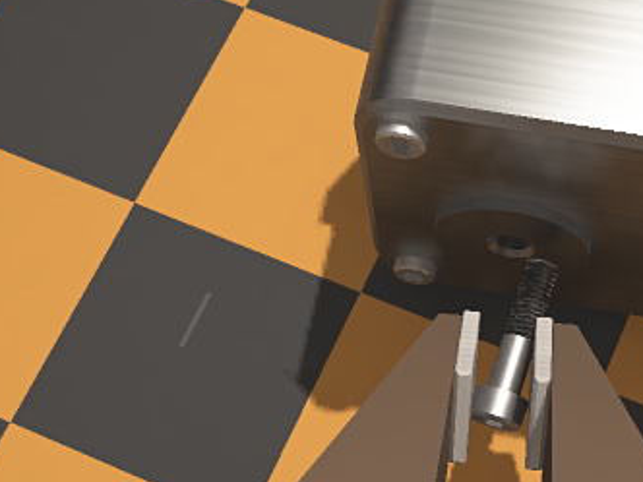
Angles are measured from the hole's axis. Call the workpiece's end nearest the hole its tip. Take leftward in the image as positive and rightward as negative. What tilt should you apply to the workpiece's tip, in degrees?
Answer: 7°
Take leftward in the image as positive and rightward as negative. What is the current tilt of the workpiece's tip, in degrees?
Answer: -7°
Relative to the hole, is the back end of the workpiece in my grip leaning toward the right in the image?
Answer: No
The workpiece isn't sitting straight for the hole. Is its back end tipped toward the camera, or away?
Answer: Away
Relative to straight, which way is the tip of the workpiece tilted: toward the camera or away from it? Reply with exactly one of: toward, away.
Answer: toward
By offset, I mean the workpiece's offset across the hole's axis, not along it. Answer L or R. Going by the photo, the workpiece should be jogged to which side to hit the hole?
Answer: L
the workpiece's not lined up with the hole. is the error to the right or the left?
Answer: to the right
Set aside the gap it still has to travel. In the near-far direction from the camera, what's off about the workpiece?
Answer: It's too near the camera.
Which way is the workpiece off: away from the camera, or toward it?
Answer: toward
